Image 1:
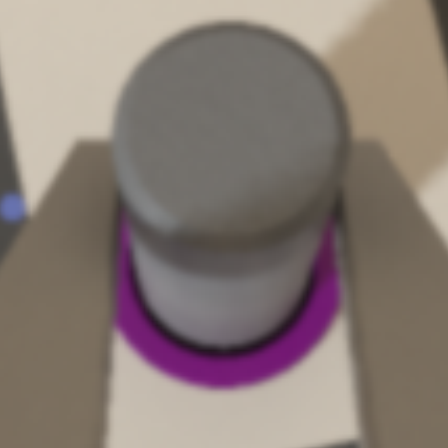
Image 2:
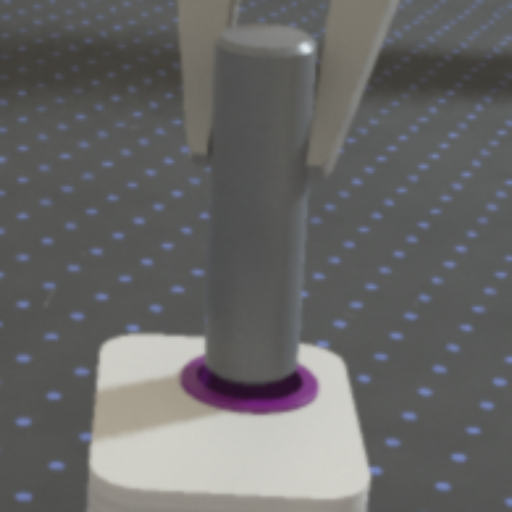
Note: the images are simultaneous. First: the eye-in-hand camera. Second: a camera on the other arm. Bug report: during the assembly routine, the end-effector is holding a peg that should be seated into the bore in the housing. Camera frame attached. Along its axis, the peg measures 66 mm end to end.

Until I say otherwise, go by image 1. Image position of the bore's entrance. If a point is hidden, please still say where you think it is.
[222, 262]

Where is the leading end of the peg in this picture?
[222, 262]

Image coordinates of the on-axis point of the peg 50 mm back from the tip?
[228, 173]

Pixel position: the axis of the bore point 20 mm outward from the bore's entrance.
[217, 242]

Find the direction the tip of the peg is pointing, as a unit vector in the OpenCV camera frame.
[0.00, 0.30, 0.95]

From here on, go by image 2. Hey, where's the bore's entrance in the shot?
[249, 377]

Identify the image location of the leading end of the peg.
[251, 366]

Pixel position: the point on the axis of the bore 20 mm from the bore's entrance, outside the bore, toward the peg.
[258, 283]

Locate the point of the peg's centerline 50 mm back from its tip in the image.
[261, 122]

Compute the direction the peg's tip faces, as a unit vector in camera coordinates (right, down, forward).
[-0.05, 0.90, 0.44]

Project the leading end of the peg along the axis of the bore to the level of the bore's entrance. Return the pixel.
[250, 377]

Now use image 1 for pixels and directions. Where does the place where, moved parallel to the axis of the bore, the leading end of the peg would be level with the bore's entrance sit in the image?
[222, 264]

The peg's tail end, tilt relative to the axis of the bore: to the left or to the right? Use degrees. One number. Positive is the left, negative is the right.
-2.0

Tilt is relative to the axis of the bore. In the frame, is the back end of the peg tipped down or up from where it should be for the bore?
up

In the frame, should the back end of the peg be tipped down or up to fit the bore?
down

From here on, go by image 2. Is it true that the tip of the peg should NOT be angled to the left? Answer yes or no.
no

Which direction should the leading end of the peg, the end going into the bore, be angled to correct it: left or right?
left
